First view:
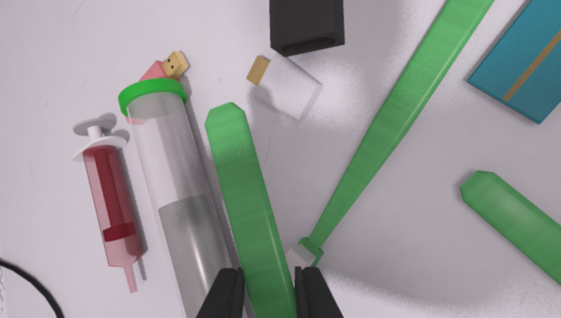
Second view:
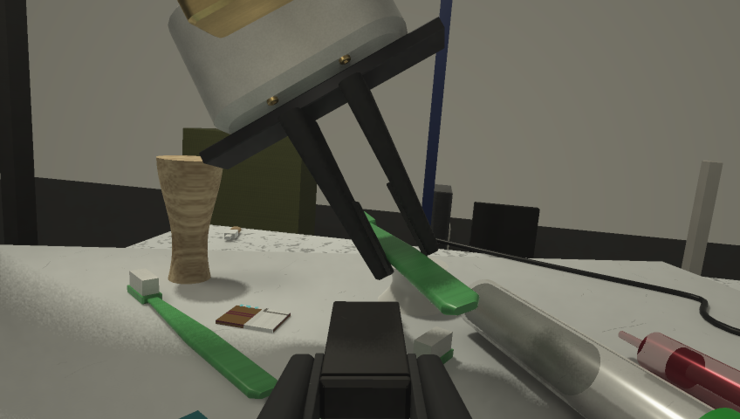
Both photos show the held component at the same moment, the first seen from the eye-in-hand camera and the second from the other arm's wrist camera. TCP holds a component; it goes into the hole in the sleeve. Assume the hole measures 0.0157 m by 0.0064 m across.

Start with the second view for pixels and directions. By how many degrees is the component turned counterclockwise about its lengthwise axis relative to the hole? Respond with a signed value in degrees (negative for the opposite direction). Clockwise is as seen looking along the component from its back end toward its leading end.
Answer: -13
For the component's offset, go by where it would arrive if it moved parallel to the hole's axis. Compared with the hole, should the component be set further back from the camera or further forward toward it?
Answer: Further forward
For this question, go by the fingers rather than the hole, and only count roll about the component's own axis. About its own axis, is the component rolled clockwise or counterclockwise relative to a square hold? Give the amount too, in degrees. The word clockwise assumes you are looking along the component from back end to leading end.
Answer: counterclockwise, 17 deg
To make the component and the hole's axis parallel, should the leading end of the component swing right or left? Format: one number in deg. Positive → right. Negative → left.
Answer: -15
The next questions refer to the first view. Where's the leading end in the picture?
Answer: (221, 106)
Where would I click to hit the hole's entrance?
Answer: (307, 45)
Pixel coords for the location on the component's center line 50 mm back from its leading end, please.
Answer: (263, 262)
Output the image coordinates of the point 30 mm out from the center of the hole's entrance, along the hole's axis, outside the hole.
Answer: (311, 154)
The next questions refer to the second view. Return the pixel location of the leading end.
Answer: (466, 308)
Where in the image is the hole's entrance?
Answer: (366, 316)
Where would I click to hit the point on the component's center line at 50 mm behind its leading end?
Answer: (410, 261)
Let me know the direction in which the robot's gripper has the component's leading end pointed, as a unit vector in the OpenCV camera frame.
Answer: [0.28, 0.18, -0.94]
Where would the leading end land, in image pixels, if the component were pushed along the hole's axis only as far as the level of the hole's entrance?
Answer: (474, 326)
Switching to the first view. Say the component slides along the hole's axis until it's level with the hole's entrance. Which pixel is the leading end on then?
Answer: (220, 68)
